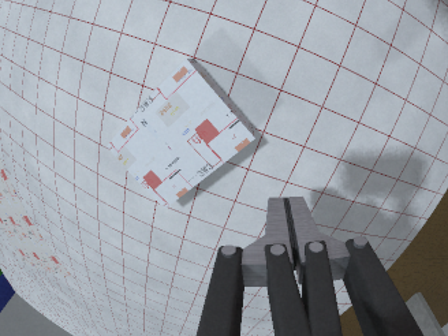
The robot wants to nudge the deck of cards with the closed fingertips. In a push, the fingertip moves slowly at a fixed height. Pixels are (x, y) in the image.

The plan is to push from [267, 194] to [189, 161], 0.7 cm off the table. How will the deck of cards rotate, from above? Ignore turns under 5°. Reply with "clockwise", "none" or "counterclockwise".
clockwise
